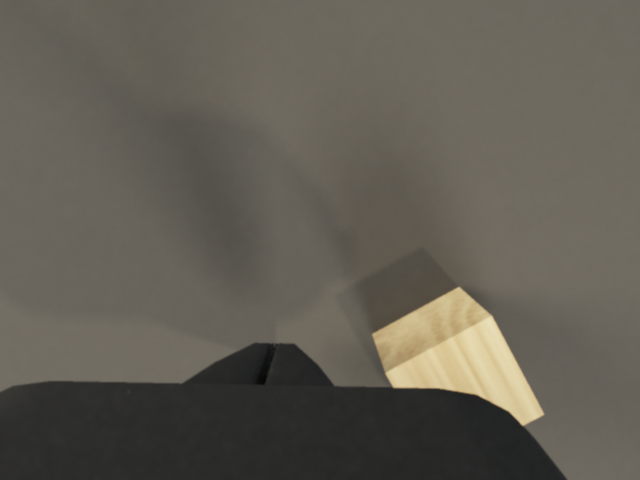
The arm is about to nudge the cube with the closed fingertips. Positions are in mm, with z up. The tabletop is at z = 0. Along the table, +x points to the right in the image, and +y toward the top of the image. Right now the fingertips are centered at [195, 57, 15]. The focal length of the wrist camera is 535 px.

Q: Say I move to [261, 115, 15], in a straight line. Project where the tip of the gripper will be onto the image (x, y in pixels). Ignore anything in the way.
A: [508, 166]

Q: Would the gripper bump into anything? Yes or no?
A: No

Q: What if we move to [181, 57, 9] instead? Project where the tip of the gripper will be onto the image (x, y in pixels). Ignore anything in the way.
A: [231, 358]

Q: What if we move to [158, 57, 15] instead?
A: [147, 366]

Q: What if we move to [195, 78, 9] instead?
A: [274, 289]
